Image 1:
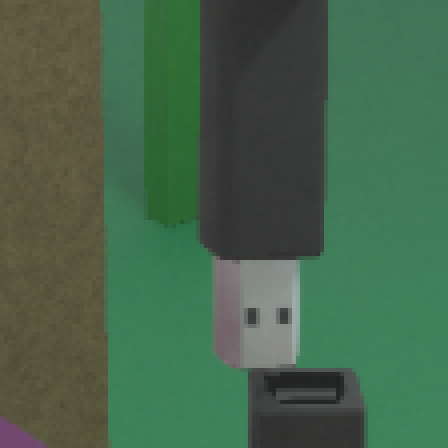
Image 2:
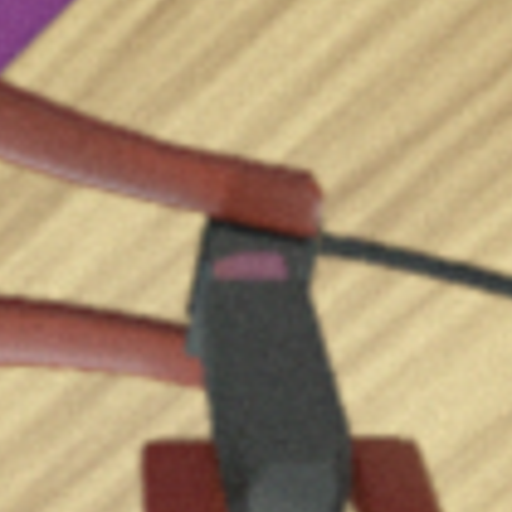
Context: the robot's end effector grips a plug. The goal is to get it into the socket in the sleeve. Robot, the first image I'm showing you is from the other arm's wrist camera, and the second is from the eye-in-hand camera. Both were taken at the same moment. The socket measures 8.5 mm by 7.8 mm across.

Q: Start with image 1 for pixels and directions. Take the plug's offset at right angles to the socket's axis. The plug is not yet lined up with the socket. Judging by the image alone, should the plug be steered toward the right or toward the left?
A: Toward the right
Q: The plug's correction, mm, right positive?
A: 5.1 mm
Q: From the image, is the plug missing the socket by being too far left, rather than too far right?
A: Yes
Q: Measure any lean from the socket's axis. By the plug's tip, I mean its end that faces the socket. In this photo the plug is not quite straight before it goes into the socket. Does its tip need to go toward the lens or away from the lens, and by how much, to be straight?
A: Away from the lens, 10°
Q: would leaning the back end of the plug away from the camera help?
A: no
